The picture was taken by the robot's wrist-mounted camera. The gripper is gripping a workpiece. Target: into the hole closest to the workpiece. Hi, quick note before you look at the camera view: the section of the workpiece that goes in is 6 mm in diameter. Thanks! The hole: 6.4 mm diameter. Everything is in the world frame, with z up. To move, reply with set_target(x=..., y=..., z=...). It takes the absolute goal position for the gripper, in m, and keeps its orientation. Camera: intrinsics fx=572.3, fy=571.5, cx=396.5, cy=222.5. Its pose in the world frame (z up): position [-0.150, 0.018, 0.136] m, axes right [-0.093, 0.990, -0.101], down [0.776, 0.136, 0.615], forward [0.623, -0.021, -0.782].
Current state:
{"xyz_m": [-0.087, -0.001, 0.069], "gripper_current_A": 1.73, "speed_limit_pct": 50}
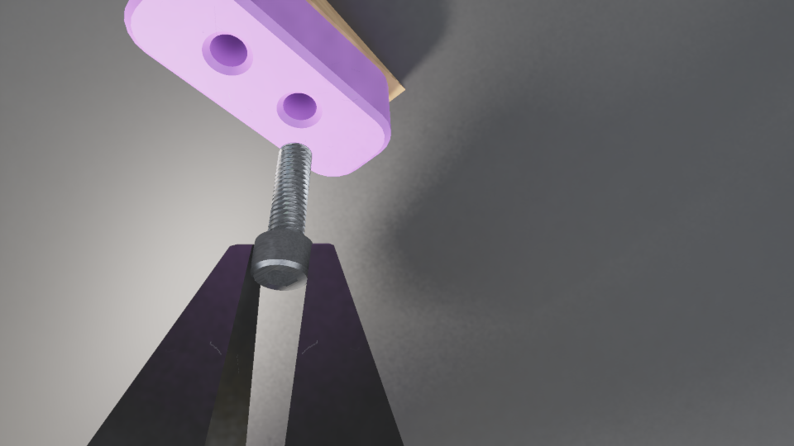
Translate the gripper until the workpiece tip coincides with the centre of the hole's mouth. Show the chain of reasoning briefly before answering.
Now at [-0.087, -0.001, 0.069]
Move by [-0.002, -0.002, -0.011]
x: -0.087 - 0.002 = -0.089
y: -0.001 - 0.002 = -0.003
z: 0.069 - 0.011 = 0.058
Answer: set_target(x=-0.089, y=-0.003, z=0.058)

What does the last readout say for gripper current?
1.73 A

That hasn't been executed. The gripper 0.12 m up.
set_target(x=-0.087, y=-0.001, z=0.189)
